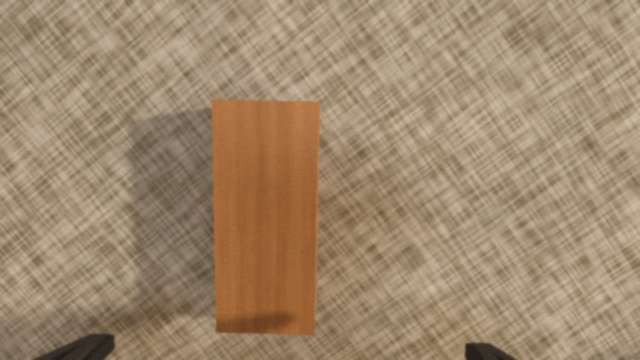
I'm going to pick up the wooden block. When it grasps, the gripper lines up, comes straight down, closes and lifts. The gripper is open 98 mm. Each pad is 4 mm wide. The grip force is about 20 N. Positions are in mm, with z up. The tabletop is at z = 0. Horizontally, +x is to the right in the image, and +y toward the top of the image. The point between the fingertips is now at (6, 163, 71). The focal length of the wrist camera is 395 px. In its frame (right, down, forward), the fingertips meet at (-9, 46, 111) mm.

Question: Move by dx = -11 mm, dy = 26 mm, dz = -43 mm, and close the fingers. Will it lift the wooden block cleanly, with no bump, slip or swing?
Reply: Yes.

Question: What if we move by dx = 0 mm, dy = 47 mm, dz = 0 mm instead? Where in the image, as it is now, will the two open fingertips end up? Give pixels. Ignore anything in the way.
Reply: (103, 176) and (473, 182)

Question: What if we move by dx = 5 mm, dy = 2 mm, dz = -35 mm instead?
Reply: (179, 283) and (445, 289)

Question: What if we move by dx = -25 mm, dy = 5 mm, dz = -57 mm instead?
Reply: (127, 256) and (358, 261)

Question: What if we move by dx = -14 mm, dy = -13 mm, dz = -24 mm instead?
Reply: (114, 337) and (397, 344)
